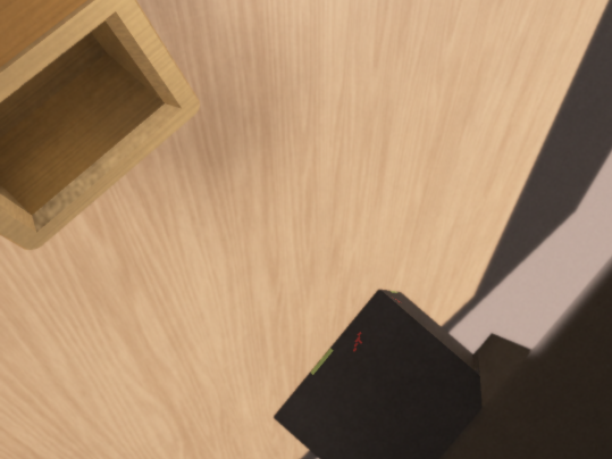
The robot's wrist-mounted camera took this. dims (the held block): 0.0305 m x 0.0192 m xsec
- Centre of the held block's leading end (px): [340, 349]
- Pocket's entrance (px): [72, 130]
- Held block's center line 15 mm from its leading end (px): [398, 400]
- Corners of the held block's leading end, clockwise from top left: [378, 288], [400, 291], [308, 401], [272, 417]
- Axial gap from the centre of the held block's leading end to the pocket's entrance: 62.3 mm
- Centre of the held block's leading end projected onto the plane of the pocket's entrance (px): [130, 158]
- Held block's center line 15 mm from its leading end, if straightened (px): [396, 401]
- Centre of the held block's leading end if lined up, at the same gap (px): [307, 347]

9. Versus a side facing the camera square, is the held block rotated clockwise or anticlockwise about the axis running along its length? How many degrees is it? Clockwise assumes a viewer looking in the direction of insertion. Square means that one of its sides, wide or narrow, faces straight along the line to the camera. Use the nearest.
14 degrees anticlockwise

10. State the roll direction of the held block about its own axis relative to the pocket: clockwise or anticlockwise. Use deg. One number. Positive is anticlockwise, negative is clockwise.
18

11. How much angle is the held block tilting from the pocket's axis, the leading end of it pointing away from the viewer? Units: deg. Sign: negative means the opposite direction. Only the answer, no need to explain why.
-6

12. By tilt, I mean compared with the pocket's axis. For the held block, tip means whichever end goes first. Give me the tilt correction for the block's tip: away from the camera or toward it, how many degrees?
Away from the camera, 6°

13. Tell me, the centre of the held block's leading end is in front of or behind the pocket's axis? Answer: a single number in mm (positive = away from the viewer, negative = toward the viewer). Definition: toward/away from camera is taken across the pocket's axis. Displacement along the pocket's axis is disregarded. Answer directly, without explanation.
15.0

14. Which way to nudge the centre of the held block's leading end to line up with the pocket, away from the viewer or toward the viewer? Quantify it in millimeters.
15.0 mm toward
